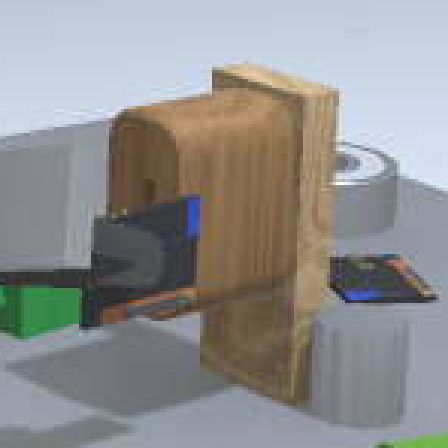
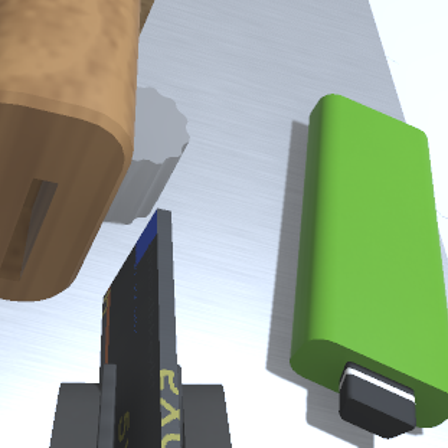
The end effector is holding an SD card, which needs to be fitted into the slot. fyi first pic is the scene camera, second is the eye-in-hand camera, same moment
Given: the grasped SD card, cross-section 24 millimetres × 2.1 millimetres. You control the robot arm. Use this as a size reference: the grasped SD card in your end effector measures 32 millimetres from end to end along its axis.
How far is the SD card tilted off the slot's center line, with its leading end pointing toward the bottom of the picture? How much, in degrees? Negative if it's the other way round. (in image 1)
-1
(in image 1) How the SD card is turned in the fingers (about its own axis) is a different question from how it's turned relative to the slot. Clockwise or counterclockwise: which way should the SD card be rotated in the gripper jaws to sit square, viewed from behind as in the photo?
Counterclockwise
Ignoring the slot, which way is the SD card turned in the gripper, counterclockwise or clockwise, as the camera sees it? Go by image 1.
It's turned clockwise in the gripper.
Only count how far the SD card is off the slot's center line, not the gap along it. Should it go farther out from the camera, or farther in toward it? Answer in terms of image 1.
Farther out from the camera, 15.3 mm.
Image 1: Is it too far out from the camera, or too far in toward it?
Too far in toward the camera, 15.3 mm.
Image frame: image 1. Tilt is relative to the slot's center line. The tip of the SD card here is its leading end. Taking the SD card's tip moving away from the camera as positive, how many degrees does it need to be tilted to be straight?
-2°
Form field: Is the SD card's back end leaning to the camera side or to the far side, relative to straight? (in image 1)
The back end leans 2° to the camera side.
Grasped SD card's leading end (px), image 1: (194, 247)
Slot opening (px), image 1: (147, 234)
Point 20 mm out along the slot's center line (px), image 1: (79, 250)
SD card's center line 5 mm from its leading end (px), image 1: (177, 251)
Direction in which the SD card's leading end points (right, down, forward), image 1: [0.78, -0.11, 0.62]
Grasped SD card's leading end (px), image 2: (135, 255)
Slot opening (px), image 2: (25, 233)
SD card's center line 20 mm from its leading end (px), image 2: (133, 410)
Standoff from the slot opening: 1.0 mm
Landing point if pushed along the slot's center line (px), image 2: (135, 248)
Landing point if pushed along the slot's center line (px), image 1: (197, 246)
